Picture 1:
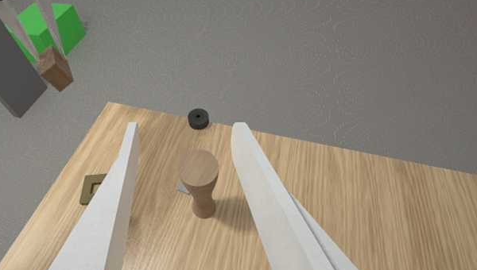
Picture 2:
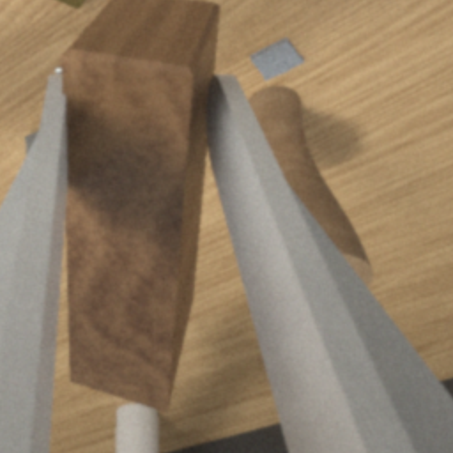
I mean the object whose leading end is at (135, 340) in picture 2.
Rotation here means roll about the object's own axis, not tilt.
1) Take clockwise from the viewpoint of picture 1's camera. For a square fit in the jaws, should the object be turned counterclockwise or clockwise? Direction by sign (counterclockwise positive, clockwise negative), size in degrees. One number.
-18

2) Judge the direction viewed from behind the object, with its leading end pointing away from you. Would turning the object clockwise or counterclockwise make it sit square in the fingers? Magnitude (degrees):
counterclockwise, 18 degrees

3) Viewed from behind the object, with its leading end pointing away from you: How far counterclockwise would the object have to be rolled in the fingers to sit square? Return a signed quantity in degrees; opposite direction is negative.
18
